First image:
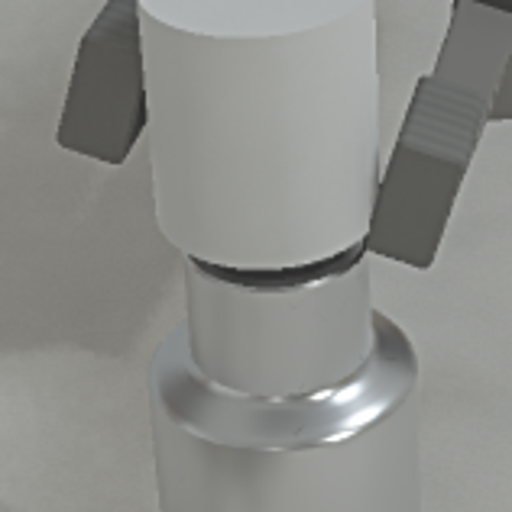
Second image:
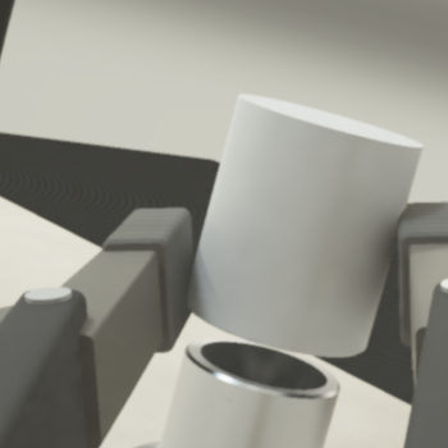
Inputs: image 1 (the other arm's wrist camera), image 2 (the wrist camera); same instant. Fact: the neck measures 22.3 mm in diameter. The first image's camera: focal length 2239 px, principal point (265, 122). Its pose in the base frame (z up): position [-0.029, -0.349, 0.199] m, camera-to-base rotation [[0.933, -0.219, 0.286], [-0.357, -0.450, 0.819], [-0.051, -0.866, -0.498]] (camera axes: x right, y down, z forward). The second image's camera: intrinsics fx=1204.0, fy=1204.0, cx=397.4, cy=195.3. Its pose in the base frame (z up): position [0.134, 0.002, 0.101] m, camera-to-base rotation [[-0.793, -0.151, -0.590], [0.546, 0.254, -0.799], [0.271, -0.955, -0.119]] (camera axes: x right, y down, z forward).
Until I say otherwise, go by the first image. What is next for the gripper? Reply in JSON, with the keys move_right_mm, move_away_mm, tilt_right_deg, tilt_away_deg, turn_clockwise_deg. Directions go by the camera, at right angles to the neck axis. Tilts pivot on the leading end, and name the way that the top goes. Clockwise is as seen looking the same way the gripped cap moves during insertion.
{"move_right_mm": 0.6, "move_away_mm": 2.2, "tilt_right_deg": 0, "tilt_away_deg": 0, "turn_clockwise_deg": 0}
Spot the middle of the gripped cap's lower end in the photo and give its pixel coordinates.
(268, 208)
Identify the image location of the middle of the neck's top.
(274, 237)
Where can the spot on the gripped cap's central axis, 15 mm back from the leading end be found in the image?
(261, 98)
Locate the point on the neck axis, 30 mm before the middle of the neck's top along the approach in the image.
(262, 15)
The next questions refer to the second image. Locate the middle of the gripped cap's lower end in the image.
(275, 323)
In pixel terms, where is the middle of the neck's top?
(264, 364)
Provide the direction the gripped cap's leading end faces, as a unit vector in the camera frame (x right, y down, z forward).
[-0.27, 0.96, 0.12]
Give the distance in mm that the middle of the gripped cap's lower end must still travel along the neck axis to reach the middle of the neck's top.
5.5 mm
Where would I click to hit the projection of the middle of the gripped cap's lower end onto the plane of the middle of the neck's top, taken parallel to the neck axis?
(265, 360)
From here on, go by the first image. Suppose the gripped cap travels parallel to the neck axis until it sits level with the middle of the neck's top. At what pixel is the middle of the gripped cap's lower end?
(270, 248)
